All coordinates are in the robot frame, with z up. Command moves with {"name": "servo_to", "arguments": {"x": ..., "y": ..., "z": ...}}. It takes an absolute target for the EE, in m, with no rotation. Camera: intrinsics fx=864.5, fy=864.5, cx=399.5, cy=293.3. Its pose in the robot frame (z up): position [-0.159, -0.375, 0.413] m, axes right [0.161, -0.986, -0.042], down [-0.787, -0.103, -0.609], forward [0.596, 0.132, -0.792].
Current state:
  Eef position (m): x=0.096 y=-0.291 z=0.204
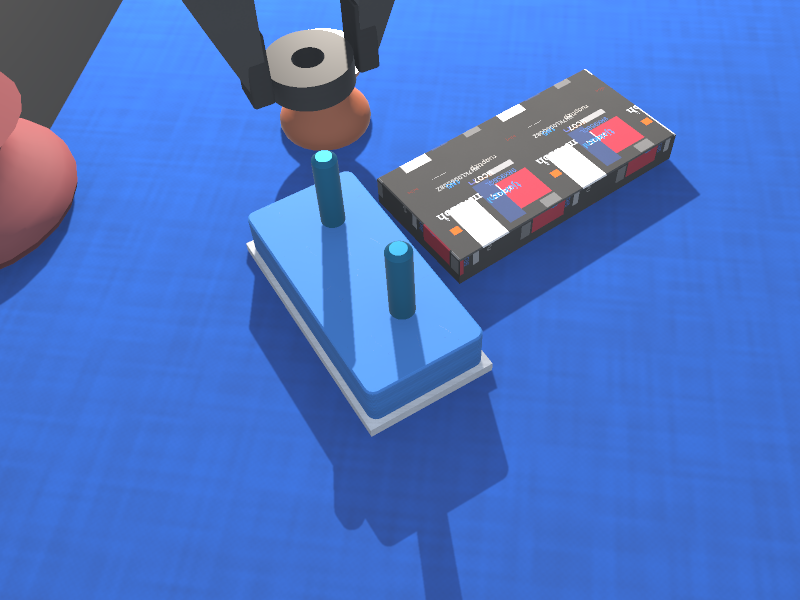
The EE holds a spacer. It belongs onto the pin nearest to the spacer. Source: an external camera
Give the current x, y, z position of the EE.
x=0.096 y=-0.291 z=0.204
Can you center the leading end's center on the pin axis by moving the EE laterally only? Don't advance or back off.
{"name": "servo_to", "arguments": {"x": 0.096, "y": -0.291, "z": 0.204}}
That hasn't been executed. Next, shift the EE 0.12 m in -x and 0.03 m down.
{"name": "servo_to", "arguments": {"x": -0.024, "y": -0.291, "z": 0.174}}
